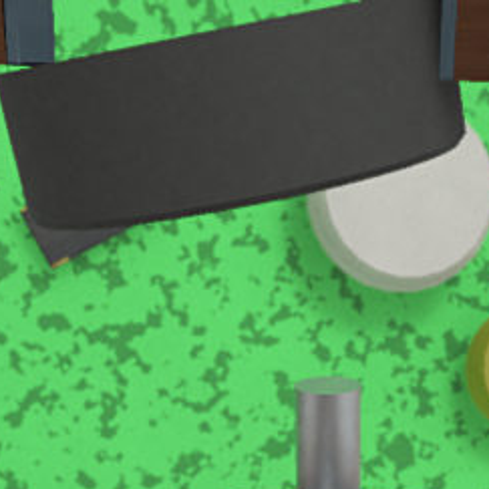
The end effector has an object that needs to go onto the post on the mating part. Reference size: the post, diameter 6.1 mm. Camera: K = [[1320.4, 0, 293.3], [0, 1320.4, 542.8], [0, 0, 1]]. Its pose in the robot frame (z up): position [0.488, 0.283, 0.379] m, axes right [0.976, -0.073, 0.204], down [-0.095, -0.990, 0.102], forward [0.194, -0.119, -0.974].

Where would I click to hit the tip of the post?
(327, 385)

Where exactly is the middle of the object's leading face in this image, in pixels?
(248, 181)

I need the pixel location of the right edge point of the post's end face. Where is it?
(361, 384)

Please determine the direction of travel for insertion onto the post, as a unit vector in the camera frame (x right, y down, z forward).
[0.02, 0.93, 0.38]

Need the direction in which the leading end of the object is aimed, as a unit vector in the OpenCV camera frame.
[0.18, 0.91, 0.36]

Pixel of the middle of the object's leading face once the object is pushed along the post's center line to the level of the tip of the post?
(252, 344)

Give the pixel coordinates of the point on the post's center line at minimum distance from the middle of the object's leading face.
(326, 202)

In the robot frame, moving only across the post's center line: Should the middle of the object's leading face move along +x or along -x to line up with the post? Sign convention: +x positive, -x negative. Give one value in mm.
3.7

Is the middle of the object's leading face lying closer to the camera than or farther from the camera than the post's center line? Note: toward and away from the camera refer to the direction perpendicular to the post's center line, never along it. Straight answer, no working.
Farther

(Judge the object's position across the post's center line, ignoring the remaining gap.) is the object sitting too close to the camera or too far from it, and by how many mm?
too far from the camera, 15.5 mm

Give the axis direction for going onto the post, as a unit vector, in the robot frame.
[0.00, -0.96, -0.27]

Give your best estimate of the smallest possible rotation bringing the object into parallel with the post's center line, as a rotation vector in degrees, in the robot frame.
[3, 3, -9]

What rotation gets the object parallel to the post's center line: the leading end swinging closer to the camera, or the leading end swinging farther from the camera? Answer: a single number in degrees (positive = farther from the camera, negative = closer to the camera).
1

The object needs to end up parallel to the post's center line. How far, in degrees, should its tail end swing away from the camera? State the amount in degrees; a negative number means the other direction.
-1

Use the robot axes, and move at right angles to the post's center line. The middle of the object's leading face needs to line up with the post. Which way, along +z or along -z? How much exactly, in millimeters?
16.0 mm +z

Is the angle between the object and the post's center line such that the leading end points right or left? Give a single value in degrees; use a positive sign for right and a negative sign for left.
10

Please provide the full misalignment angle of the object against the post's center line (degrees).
10
